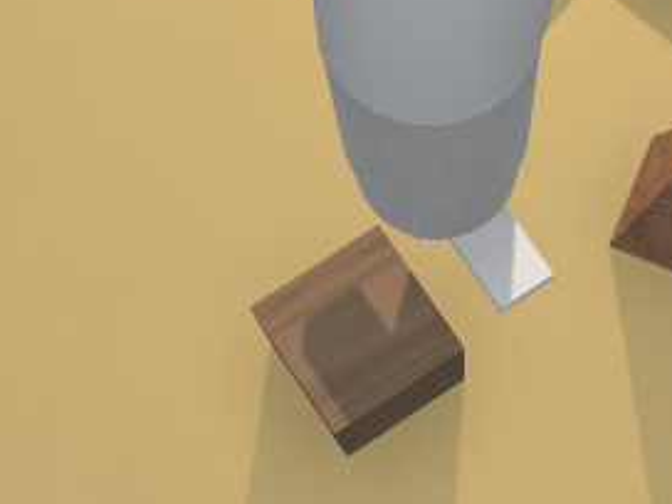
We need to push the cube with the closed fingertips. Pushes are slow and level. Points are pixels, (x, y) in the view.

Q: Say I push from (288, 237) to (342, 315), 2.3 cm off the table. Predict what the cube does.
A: It slides along with almost no turn.
